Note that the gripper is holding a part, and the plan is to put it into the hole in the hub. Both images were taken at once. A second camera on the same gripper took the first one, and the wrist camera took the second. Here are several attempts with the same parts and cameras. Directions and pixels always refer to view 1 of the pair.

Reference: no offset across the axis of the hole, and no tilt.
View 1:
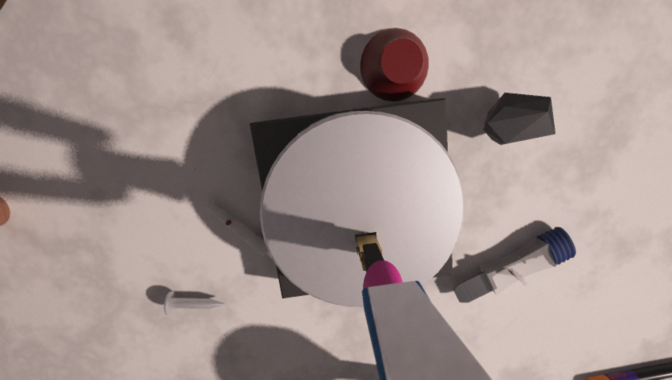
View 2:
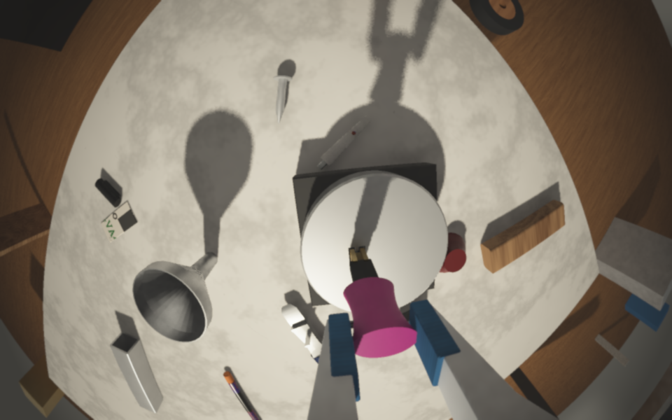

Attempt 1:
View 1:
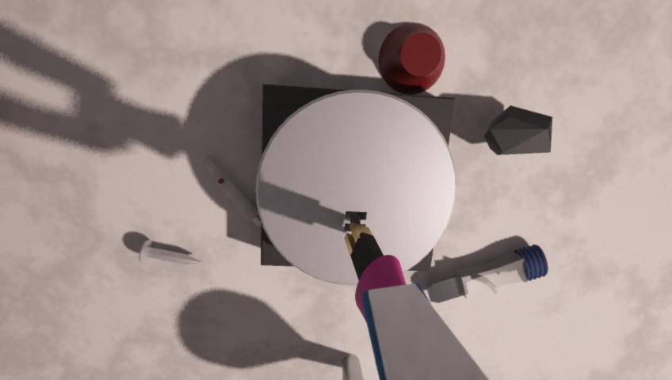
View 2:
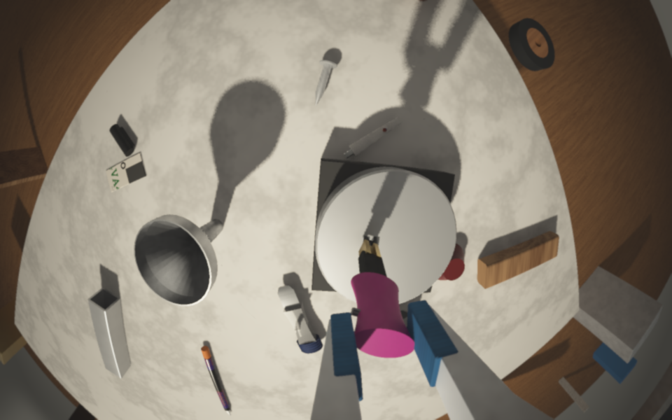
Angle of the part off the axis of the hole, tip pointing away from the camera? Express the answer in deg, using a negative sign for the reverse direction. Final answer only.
-6

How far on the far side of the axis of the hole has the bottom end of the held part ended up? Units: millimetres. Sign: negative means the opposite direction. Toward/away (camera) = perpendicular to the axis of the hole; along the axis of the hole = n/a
2.7

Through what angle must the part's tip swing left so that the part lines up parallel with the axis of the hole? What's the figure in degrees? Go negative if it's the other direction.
-3

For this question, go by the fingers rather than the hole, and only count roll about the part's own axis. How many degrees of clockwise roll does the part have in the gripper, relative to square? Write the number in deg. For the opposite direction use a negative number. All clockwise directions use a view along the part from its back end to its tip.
28

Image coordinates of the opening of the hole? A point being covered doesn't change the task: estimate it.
(355, 221)

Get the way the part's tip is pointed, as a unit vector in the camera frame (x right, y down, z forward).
[-0.12, -0.32, 0.94]

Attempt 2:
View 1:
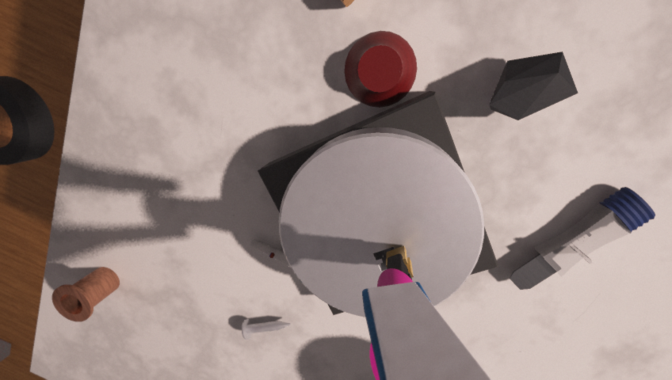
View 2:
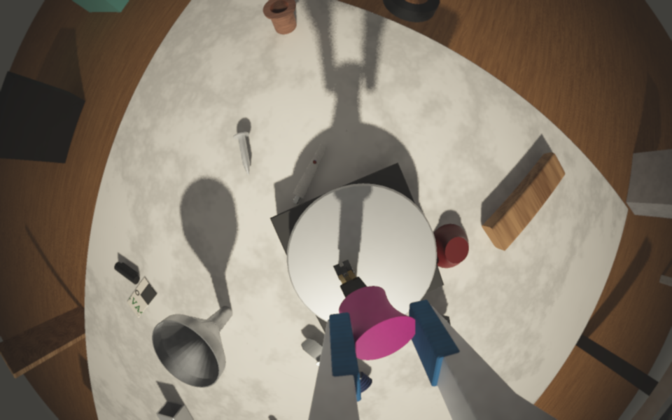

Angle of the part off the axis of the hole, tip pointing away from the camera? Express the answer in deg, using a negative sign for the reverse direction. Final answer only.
9

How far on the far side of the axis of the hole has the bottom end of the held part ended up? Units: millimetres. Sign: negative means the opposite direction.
-1.7

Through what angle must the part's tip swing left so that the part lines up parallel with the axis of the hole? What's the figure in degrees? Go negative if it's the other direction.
2

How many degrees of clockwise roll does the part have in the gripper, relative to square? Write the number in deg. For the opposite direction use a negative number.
-18

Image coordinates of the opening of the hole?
(387, 259)

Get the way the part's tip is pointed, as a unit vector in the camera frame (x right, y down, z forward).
[0.17, -0.16, 0.97]

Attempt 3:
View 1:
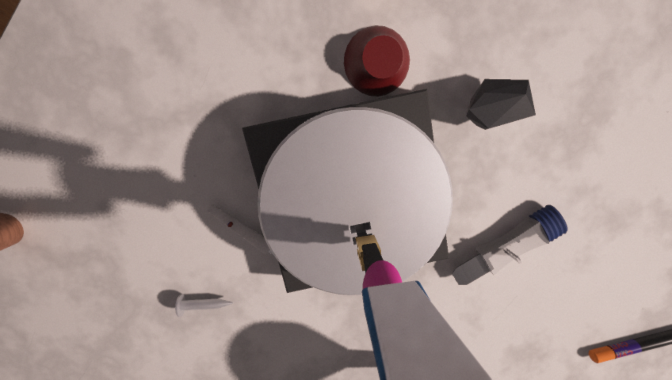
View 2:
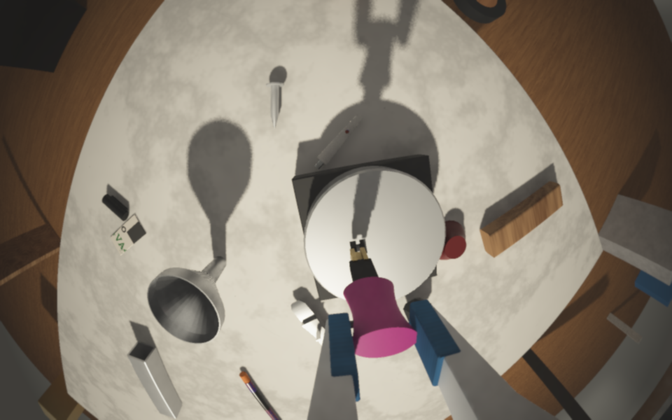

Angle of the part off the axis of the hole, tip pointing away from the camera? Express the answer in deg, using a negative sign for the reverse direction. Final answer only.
0

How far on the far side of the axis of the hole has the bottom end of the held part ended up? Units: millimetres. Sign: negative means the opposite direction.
2.1

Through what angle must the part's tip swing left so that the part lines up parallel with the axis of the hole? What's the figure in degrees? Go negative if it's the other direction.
0

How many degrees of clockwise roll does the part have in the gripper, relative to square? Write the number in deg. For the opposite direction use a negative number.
0

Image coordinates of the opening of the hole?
(361, 233)

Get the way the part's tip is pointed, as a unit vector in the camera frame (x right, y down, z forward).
[-0.06, -0.24, 0.97]
